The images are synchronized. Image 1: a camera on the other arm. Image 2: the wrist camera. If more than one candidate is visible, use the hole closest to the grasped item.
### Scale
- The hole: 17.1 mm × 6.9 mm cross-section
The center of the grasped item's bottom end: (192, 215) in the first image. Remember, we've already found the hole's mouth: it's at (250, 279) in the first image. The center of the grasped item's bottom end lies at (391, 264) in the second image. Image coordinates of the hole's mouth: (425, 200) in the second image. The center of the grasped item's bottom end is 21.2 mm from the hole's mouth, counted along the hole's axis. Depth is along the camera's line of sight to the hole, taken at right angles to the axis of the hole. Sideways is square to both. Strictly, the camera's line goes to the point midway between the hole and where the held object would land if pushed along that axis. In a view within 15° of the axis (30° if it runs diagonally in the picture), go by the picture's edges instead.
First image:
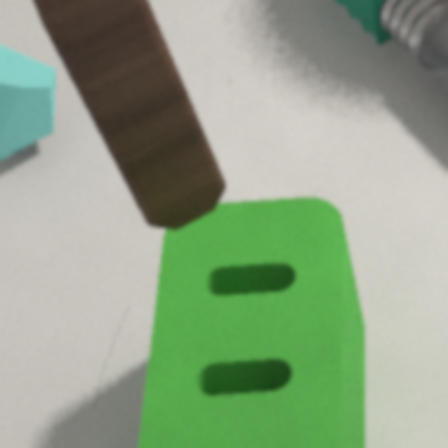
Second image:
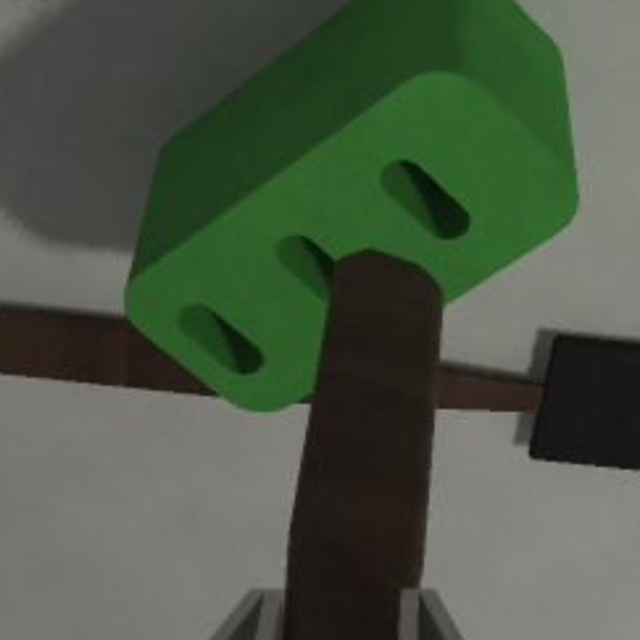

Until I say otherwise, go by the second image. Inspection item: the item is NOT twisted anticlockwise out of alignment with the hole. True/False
False
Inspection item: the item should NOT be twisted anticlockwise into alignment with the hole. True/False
True
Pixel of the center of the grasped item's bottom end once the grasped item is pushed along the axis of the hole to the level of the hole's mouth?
(394, 174)
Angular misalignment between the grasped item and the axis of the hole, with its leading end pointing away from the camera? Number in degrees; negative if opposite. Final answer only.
3
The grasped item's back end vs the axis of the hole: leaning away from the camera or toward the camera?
toward
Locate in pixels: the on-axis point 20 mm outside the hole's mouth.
(424, 286)
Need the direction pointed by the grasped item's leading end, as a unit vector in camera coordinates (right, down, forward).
[0.10, -0.52, 0.85]
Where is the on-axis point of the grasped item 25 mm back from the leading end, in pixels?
(376, 383)
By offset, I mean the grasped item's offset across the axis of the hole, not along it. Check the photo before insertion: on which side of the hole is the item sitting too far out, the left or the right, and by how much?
The left, 4.6 mm
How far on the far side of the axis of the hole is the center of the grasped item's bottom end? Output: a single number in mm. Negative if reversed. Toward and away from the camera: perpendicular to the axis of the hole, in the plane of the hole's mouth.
-4.7
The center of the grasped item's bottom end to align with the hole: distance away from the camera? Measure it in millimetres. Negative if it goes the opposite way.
4.7
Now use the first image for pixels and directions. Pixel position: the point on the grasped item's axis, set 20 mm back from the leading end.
(158, 143)
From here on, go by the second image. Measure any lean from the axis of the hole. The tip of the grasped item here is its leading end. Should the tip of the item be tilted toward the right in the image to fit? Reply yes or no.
no
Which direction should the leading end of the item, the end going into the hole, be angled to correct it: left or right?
left
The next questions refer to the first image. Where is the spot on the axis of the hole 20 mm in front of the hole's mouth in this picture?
(230, 215)
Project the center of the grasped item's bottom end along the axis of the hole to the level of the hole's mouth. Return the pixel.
(216, 282)
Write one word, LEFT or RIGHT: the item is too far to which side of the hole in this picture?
LEFT
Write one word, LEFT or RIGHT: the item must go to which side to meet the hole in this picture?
RIGHT
